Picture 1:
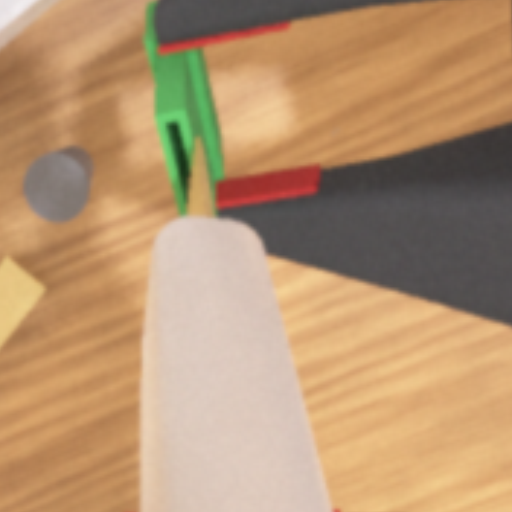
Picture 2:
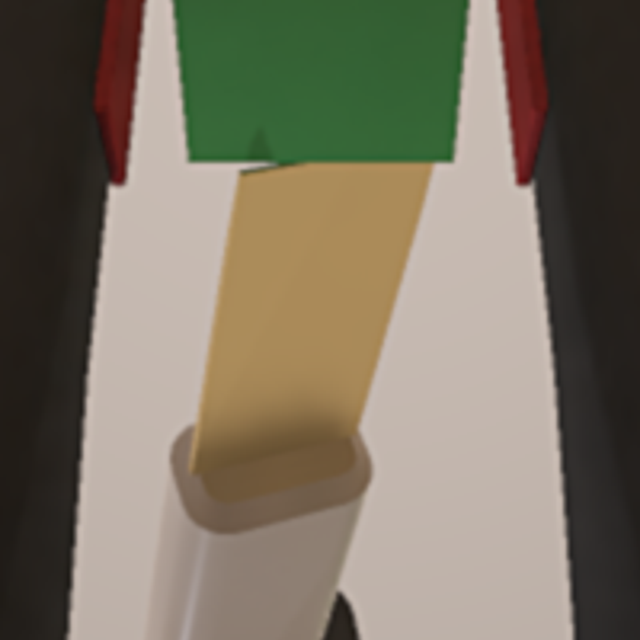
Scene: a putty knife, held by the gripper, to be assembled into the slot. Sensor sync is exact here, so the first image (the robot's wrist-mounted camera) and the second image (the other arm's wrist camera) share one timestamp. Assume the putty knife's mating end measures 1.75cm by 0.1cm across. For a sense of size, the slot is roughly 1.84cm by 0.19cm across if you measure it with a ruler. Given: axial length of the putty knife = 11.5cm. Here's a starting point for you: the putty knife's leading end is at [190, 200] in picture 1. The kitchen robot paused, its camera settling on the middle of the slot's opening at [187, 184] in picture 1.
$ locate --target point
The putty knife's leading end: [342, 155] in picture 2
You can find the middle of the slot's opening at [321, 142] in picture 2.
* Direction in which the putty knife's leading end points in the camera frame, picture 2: [0.15, -0.78, -0.60]
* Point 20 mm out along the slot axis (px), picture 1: [188, 249]

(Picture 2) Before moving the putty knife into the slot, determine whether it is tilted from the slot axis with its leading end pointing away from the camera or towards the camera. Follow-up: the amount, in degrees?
4° away

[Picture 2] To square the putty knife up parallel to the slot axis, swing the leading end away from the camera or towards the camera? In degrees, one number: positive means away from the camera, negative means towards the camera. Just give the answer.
-4

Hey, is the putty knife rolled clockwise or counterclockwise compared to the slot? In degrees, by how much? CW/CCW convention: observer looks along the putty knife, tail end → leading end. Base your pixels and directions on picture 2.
20° clockwise

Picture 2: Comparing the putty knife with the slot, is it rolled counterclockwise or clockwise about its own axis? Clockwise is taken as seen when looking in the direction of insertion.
Clockwise

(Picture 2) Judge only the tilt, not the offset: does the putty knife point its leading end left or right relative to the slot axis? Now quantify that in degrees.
9° right
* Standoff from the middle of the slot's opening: 2 mm
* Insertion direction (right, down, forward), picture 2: [0.00, -0.76, -0.65]

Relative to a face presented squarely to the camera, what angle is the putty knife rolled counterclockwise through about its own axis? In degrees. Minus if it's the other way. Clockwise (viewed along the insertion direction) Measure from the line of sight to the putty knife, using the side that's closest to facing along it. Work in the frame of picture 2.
-31
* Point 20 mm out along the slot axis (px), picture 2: [321, 292]
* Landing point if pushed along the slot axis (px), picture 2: [342, 142]
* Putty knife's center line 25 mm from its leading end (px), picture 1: [196, 255]
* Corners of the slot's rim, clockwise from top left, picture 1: [164, 123], [178, 119], [208, 242], [195, 244]
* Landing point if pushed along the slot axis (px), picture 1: [190, 195]
